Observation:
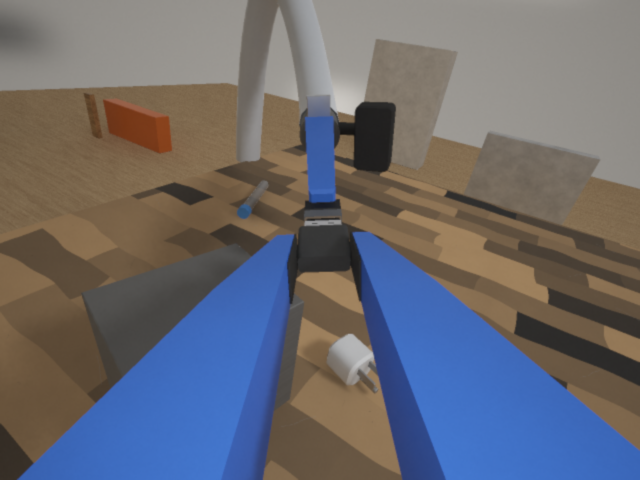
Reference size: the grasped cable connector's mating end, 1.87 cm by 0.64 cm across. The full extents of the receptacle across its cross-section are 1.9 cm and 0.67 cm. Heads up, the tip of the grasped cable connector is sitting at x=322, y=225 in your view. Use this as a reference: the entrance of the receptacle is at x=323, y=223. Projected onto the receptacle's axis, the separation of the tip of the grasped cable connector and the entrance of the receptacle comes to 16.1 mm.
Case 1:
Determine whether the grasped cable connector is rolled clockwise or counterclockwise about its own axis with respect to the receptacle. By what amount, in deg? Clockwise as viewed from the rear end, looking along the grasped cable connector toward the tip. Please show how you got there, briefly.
Across its tip, its midline runs from x=305, y=226 to x=340, y=224
Matched to the receptacle, that would run from x=305, y=226 to x=340, y=224
So it's rolled about 0°
=> 0°
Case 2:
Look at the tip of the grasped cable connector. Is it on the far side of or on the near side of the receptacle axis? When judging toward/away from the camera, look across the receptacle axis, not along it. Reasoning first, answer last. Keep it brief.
Tip at x=322, y=225, receptacle at x=323, y=223
Gap along the axis ≈ 16.1 mm
Pushed straight in, it lands at x=322, y=211
Its miss has a component of 11.4 px to the near side
Scale that way ≈ 1.55 px/mm
Offset = 11.4 / 1.55 = 7.4 mm
=> Near side
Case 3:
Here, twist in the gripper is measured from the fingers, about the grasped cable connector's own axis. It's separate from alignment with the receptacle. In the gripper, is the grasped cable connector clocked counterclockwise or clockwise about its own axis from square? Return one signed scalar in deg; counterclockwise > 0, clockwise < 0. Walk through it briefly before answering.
Across its tip, its midline runs from x=305, y=226 to x=340, y=224
Square in the fingers, that would run from x=305, y=226 to x=340, y=224
So it's rolled about 0°
=> 0
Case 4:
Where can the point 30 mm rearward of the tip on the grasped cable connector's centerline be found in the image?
x=324, y=257
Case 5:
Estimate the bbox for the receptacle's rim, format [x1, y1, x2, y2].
[306, 217, 339, 228]
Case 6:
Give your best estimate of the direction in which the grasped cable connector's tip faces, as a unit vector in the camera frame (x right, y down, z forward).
[-0.01, -0.52, 0.85]
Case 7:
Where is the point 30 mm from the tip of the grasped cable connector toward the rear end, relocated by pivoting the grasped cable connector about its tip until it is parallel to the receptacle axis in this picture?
x=324, y=257
